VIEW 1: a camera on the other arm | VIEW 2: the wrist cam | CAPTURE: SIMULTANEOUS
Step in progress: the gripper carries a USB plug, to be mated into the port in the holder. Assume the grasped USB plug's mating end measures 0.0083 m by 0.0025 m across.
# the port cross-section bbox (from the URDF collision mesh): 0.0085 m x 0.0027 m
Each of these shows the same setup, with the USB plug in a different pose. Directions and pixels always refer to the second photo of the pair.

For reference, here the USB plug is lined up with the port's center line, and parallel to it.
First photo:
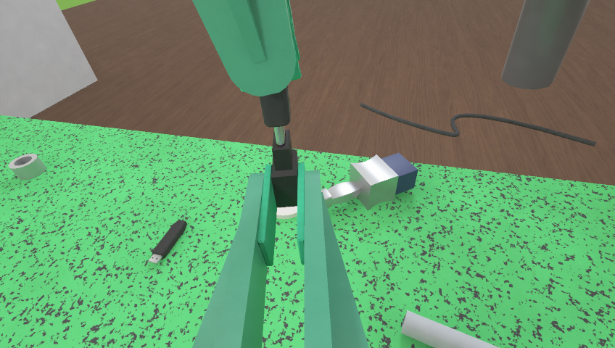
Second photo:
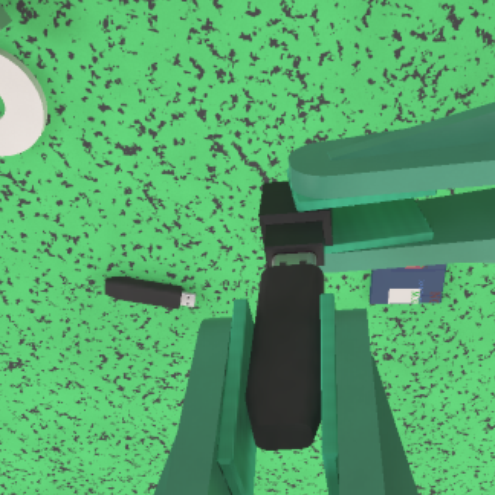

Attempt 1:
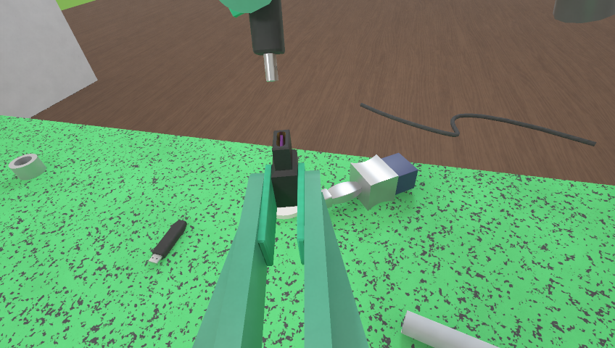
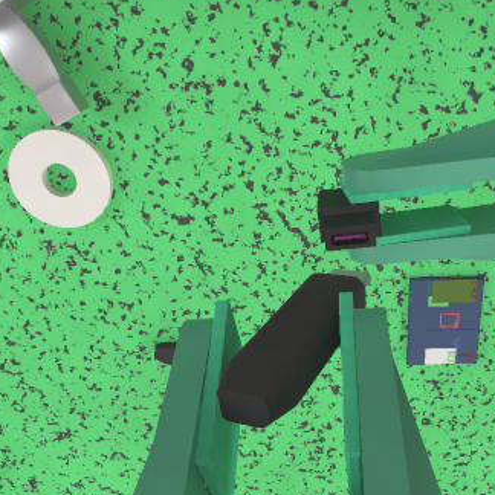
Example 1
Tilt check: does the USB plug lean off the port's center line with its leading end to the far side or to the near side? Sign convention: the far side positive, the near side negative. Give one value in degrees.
-1
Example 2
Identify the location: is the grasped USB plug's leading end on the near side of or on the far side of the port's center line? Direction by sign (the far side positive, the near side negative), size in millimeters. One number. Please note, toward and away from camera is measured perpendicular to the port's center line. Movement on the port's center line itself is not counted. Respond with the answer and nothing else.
0
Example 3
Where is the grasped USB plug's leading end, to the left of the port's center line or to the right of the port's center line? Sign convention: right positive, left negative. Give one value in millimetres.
0
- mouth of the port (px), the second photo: (350, 238)
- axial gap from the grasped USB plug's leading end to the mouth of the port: 18 mm

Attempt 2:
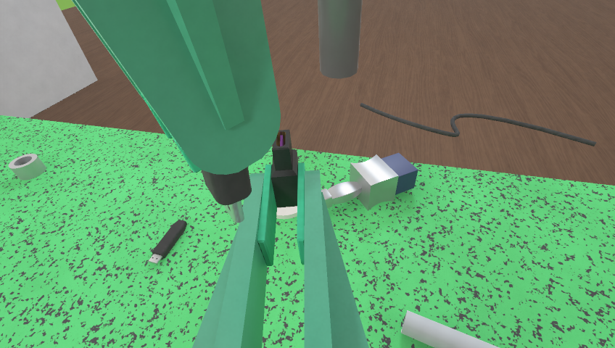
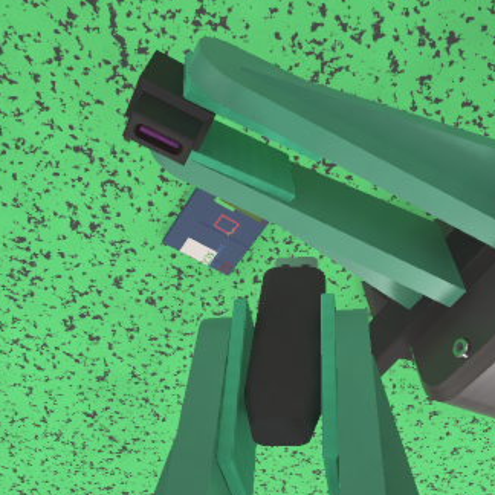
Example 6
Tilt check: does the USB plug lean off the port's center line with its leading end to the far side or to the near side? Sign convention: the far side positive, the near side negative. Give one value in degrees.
+4
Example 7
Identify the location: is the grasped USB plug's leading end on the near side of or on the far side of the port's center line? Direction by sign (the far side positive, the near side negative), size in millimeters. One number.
+16
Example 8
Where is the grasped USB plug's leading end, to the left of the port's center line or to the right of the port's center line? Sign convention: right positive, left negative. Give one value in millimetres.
+28
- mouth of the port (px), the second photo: (158, 139)
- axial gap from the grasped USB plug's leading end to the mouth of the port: 1 mm

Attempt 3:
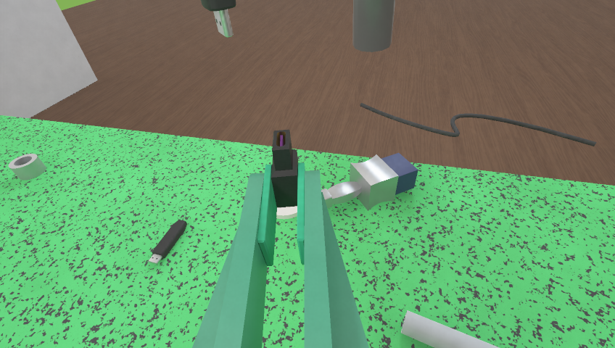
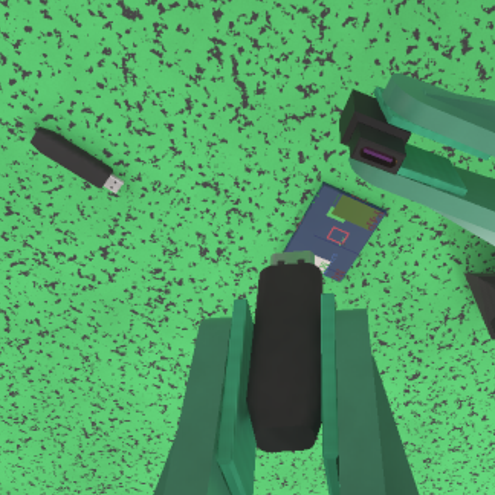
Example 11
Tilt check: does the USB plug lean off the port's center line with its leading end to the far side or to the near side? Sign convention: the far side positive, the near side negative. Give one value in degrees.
-1
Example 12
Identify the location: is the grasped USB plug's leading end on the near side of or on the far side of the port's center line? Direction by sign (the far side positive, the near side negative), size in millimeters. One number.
+6
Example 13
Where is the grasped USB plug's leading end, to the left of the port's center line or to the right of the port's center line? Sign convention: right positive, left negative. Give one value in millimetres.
-18
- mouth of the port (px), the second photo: (378, 157)
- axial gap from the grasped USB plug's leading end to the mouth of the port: 28 mm
